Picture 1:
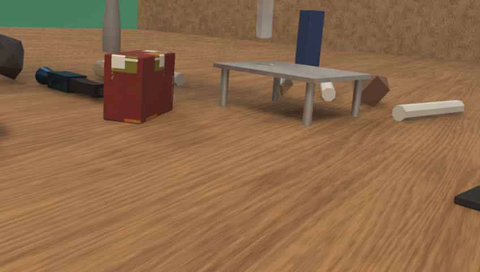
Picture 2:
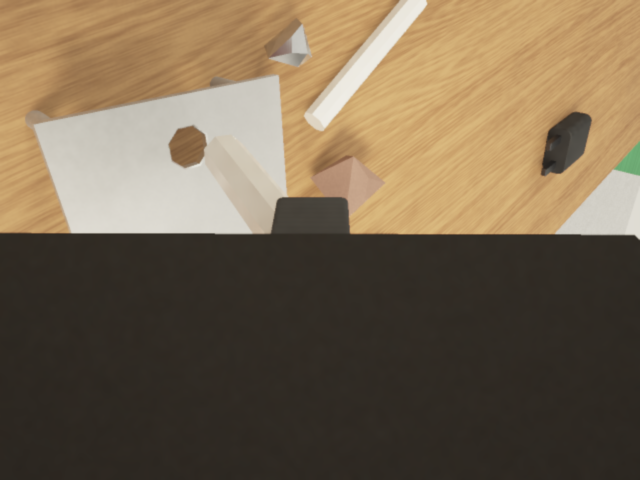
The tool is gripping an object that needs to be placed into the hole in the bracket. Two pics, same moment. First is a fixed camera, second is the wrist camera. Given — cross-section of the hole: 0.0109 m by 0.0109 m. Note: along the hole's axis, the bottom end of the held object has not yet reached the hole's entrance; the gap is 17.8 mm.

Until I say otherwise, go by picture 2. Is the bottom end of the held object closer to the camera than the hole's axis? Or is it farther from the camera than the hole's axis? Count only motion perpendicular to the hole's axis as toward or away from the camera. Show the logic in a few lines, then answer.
Picture 2: tip at (223, 153), hole at (189, 147)
Picture 1: tip at (263, 35), hole at (264, 64)
Let g be the gap along the axis, d the offset away from picture 2's camera, and s the offset downward in picture 2
s ≈ -2.2 mm
In picture 2 it looks 7.7 mm out along the axis: 0.52 g + 0.86 d + 0.01 s = 7.7
In picture 1 it looks 17.9 mm out along the axis: 1.0 g + 0.02 d - 0.08 s = 17.9
Solving: g = 17.8 mm, d = -1.8 mm
Answer: Closer

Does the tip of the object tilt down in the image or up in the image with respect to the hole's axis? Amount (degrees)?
15 degrees up

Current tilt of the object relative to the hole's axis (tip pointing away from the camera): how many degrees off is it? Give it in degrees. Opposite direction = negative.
6
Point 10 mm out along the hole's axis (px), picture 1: (266, 48)
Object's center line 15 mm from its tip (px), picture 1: (265, 12)
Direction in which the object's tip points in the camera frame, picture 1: [-0.04, 0.88, 0.48]
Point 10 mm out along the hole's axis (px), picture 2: (208, 156)
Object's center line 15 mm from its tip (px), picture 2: (247, 183)
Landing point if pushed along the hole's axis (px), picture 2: (187, 137)
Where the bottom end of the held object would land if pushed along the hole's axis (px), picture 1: (261, 63)
